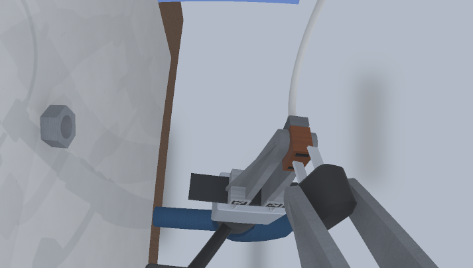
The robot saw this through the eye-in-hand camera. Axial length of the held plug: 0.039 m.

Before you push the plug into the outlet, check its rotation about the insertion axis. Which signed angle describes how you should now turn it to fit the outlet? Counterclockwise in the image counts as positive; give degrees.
+18.4°
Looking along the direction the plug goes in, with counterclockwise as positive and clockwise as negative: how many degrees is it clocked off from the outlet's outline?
-18.4°
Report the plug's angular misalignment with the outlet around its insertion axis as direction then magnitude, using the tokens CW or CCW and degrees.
CW 18.4
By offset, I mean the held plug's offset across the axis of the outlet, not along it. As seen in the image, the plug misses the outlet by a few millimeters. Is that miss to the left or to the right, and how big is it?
To the right, 4 mm
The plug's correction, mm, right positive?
-4 mm
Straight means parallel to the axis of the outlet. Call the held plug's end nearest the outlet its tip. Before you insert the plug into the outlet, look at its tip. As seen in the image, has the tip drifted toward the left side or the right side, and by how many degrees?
The left side, 9.1 degrees
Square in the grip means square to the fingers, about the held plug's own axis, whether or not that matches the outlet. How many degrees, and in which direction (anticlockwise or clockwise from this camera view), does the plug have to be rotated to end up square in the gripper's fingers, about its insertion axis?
23.7°, anticlockwise
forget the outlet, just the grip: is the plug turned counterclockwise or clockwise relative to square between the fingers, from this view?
clockwise
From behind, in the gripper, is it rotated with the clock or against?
with
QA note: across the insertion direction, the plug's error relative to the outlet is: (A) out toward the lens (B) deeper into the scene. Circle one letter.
A
